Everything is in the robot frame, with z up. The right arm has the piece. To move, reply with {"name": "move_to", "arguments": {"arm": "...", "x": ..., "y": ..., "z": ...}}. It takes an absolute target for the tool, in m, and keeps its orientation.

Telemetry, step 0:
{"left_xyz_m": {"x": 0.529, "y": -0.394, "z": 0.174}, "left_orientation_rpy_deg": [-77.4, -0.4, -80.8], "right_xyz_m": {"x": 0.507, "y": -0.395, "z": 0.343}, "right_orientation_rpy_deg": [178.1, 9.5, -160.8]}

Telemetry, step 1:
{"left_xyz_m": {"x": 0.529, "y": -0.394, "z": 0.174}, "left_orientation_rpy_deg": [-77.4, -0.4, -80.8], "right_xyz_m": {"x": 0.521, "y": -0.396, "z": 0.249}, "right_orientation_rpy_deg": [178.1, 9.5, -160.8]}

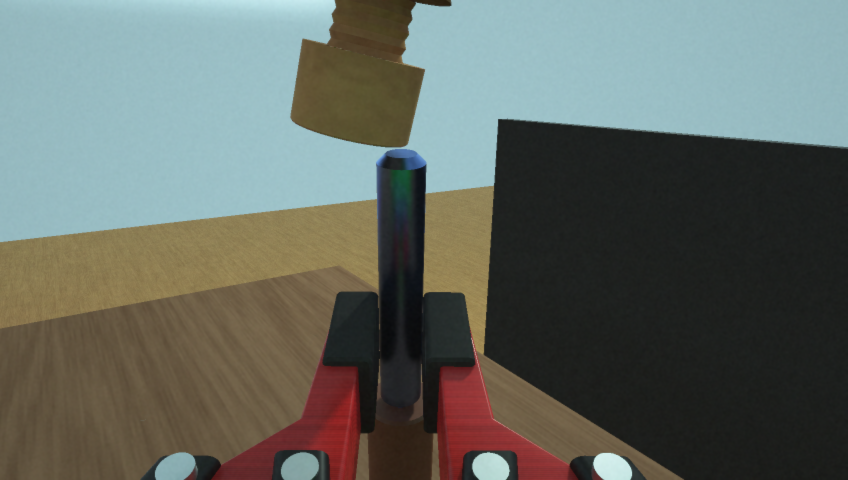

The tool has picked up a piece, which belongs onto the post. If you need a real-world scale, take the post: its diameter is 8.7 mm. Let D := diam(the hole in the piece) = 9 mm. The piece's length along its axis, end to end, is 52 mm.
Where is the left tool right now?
{"x": 0.529, "y": -0.394, "z": 0.174}
